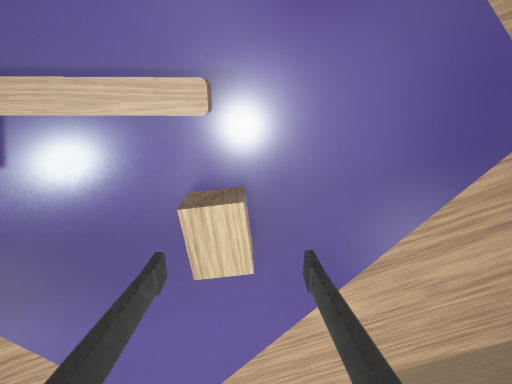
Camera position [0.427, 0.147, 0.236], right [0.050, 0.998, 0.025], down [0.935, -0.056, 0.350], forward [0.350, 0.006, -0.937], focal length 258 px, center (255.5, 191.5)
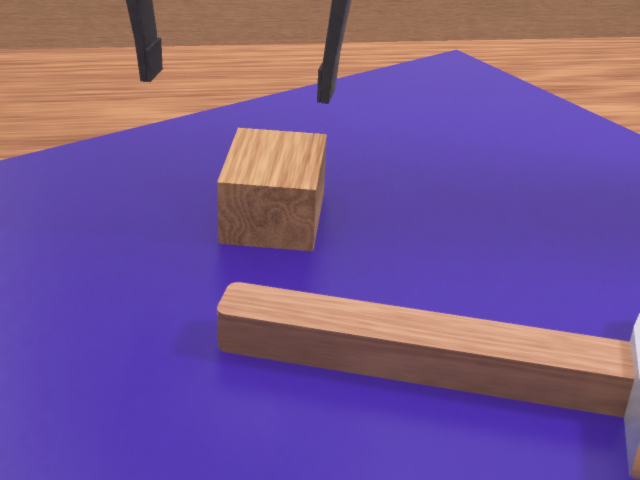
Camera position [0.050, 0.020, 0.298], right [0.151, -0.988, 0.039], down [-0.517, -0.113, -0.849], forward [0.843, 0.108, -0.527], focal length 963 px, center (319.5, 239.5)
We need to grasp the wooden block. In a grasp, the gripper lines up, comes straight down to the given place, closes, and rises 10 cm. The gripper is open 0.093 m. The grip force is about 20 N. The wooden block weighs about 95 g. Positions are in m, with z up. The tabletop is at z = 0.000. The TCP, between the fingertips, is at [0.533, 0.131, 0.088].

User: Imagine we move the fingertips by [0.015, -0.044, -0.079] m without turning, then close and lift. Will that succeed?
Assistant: No
